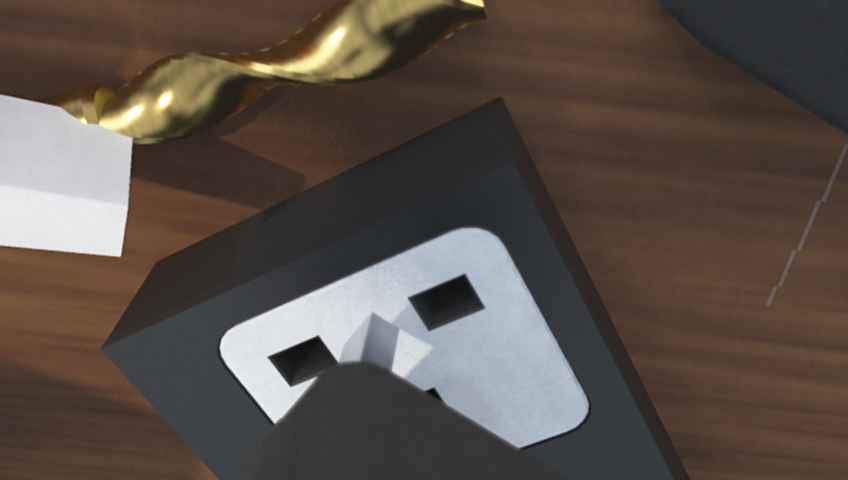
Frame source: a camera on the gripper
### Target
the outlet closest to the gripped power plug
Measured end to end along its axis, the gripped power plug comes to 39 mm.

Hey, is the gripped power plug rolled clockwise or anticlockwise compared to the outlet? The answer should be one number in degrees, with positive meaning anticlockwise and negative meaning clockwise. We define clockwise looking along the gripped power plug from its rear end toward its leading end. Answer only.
26.7

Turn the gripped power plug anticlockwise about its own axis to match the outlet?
No

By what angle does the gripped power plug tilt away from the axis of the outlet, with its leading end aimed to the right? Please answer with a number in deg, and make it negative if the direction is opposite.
3.2

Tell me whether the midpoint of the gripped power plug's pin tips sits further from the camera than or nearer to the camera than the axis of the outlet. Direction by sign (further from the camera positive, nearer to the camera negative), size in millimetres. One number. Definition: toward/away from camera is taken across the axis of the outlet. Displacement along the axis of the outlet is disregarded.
0.6

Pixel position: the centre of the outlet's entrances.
(406, 382)

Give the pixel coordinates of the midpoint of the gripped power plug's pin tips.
(385, 422)

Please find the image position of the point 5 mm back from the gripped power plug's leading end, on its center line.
(380, 451)

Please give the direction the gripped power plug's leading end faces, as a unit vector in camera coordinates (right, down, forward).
[0.09, -0.50, 0.86]

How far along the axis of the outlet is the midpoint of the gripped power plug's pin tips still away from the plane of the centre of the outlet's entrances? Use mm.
7.6 mm

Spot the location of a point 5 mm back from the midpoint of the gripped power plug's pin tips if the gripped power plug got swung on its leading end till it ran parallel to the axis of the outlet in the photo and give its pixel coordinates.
(382, 451)

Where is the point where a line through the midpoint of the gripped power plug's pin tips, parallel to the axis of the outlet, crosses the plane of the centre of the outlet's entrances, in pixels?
(389, 384)
